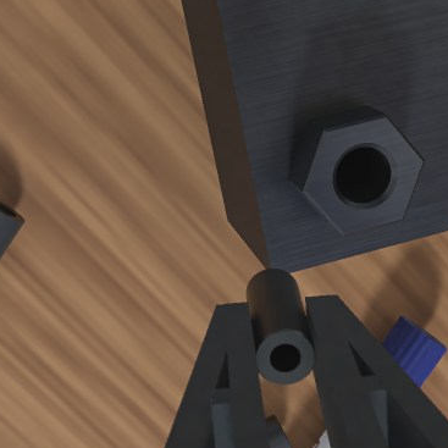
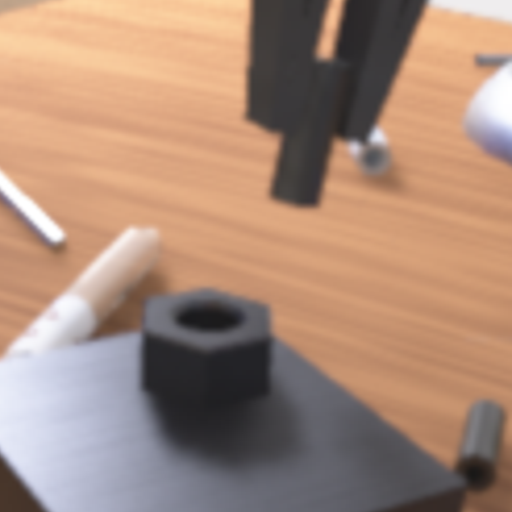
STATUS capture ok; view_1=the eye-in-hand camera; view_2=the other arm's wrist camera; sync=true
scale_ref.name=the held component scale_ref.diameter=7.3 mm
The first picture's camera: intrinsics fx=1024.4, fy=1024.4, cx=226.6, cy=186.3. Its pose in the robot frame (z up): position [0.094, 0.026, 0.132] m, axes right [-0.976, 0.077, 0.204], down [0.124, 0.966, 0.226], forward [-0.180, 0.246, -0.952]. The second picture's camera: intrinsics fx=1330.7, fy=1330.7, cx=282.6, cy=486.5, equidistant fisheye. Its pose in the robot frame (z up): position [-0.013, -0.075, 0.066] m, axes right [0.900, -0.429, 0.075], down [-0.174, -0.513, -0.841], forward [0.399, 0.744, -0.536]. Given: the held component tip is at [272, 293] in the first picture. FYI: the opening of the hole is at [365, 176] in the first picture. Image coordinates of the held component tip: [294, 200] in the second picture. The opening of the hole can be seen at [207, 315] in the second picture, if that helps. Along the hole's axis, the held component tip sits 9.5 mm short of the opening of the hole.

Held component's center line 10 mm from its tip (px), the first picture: [278, 324]
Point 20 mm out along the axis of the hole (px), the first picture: [418, 210]
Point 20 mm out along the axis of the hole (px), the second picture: [216, 165]
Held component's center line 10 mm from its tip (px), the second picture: [310, 129]
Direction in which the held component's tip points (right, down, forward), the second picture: [-0.21, 0.88, 0.42]
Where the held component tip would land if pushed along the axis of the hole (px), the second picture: [288, 264]
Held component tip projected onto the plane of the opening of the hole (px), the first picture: [256, 271]
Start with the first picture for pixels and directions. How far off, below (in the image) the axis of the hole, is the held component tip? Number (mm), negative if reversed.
13.4
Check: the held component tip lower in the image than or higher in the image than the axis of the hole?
Lower
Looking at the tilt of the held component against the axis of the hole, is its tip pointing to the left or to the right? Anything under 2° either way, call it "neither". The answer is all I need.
Right
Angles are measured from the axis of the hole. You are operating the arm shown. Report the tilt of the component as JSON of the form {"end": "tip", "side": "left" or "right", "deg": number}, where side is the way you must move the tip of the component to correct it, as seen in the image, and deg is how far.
{"end": "tip", "side": "left", "deg": 10}
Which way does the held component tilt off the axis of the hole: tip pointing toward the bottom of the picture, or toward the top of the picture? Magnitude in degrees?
Up, 3°
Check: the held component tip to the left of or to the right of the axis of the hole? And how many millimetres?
Left, 16.1 mm
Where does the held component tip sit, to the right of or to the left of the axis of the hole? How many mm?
Left, 16.1 mm
